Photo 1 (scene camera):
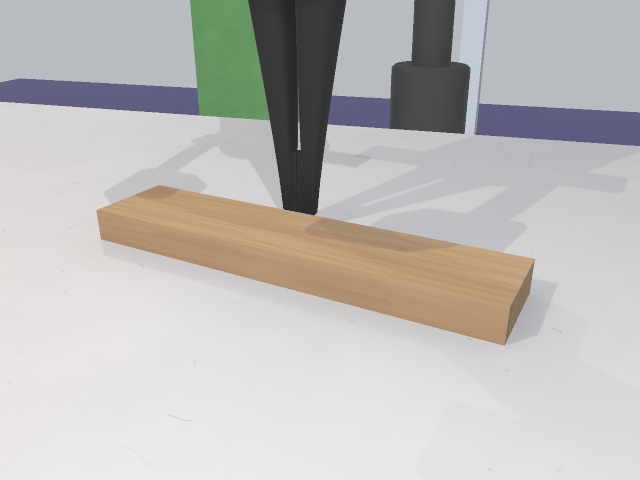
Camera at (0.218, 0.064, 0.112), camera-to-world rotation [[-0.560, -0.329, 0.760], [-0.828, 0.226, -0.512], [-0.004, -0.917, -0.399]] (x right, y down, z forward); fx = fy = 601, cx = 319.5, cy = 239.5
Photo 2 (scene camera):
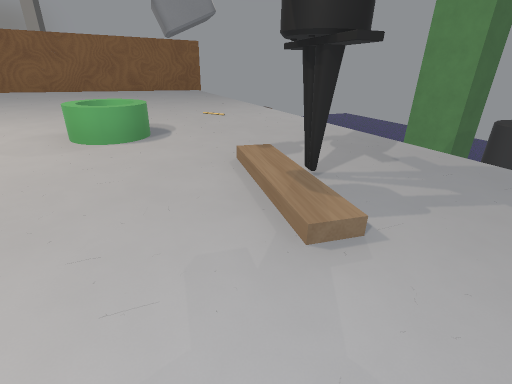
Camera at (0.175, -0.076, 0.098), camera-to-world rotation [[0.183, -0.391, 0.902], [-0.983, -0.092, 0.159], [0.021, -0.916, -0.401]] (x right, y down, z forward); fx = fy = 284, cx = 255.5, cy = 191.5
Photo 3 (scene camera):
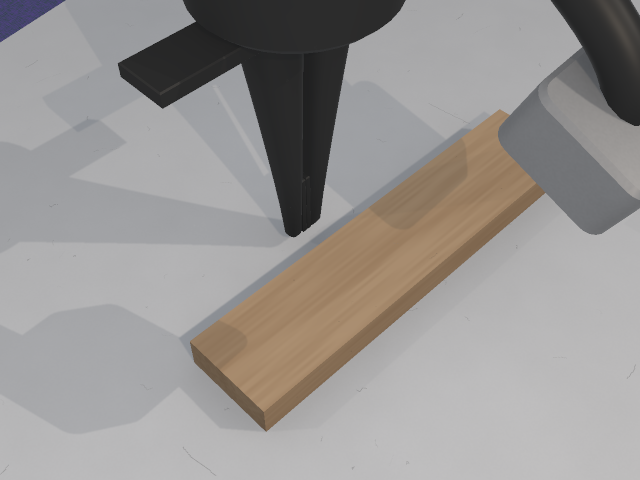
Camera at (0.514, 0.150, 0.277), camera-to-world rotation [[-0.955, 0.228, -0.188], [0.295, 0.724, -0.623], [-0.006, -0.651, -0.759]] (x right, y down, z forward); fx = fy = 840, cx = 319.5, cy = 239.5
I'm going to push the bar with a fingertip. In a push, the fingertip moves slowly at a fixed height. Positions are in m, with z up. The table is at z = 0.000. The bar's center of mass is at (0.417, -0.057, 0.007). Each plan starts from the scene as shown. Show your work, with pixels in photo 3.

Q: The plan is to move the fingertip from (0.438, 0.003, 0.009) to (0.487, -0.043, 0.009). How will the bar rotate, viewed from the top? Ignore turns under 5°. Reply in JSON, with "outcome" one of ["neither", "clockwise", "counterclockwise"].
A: Center of mass: (398, 249)
Path: (402, 376) to (242, 313)
Looking along the push, its line passes 0.058 m left of the center of mass.
Pushing on the left turns it clockwise.
Answer: {"outcome": "clockwise"}

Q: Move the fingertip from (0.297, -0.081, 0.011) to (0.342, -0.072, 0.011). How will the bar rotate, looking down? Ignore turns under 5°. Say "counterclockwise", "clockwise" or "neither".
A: Center of mass: (398, 249)
Path: (624, 146) to (544, 180)
The line of the push goes through the center of mass.
That leaves almost no lever to turn it.
Answer: neither

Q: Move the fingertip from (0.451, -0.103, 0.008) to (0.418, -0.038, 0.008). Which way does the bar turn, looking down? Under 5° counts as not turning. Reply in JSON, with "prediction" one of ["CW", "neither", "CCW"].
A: Center of mass: (398, 249)
Path: (289, 191) to (411, 282)
Looking along the push, its line passes 0.010 m right of the center of mass.
Pushing on the right turns it counterclockwise.
Answer: {"prediction": "CCW"}

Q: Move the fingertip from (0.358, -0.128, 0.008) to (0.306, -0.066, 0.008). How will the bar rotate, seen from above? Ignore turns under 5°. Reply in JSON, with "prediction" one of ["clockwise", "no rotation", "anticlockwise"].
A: Center of mass: (398, 249)
Path: (460, 112) to (622, 177)
Looking along the push, its line passes 0.091 m left of the center of mass.
Pushing on the left turns it clockwise.
Answer: {"prediction": "clockwise"}

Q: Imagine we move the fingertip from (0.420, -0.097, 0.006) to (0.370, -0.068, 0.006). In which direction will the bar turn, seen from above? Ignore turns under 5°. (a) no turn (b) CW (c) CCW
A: Center of mass: (398, 249)
Path: (359, 187) to (490, 208)
Looking along the push, its line passes 0.033 m left of the center of mass.
Pushing on the left turns it clockwise.
Answer: b

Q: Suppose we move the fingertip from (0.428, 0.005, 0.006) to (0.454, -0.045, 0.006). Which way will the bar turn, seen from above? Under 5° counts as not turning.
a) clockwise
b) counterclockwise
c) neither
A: Center of mass: (398, 249)
Path: (429, 379) to (323, 293)
Looking along the push, its line passes 0.038 m left of the center of mass.
Pushing on the left turns it clockwise.
Answer: a

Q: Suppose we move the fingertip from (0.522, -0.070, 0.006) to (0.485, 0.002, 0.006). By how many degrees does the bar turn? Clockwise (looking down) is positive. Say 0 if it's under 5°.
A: Center of mass: (398, 249)
Path: (145, 287) to (279, 413)
Looking along the push, its line passes 0.087 m right of the center of mass.
Pushing on the right turns it counterclockwise.
Answer: -21
